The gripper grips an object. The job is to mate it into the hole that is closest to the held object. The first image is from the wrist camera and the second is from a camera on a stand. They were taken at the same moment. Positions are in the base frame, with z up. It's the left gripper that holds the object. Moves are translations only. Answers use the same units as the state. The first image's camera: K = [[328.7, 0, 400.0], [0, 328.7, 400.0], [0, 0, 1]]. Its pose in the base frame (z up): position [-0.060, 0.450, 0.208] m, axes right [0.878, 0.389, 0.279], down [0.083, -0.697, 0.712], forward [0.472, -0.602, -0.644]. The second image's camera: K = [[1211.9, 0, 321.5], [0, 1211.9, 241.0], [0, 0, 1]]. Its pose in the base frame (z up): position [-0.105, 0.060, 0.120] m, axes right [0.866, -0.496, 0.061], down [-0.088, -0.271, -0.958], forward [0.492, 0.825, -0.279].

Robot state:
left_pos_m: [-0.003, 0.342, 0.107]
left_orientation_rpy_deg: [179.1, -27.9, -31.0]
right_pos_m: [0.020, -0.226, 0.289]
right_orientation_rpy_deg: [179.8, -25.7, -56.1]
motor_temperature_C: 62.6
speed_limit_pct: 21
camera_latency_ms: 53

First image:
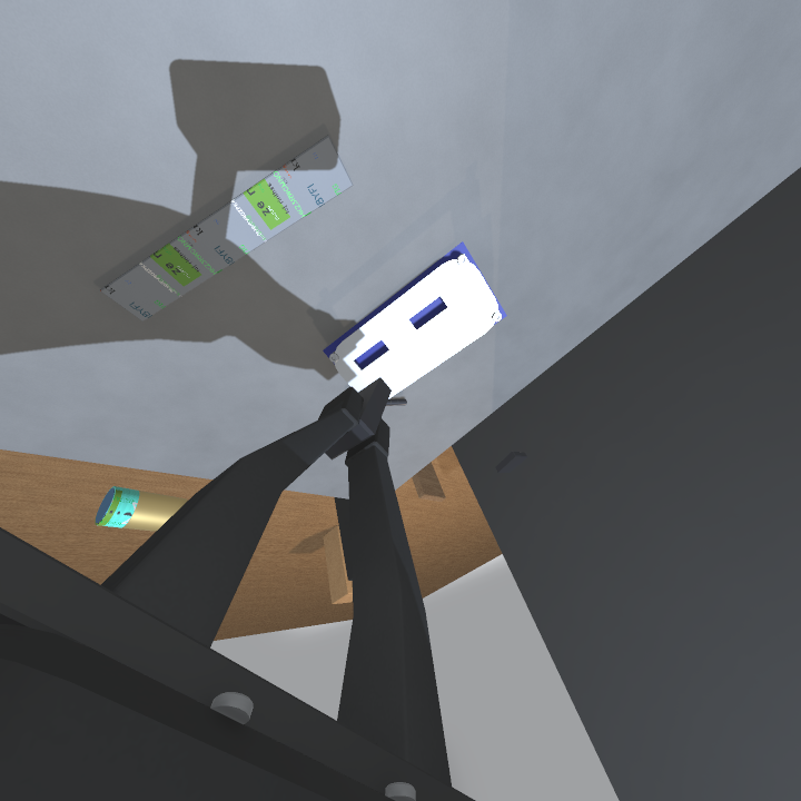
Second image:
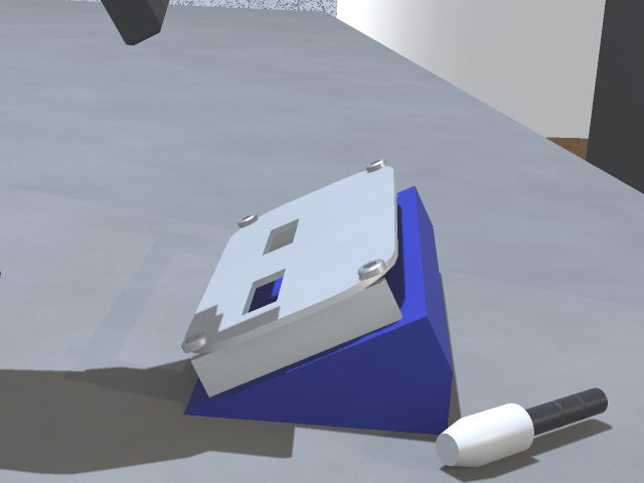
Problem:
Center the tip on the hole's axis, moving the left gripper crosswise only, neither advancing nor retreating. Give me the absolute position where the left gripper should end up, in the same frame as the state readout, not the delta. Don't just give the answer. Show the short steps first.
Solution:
Now at [-0.003, 0.342, 0.107]
Move by [-0.004, -0.001, -0.001]
x: -0.003 - 0.004 = -0.007
y: 0.342 - 0.001 = 0.341
z: 0.107 - 0.001 = 0.106
So: [-0.007, 0.341, 0.106]
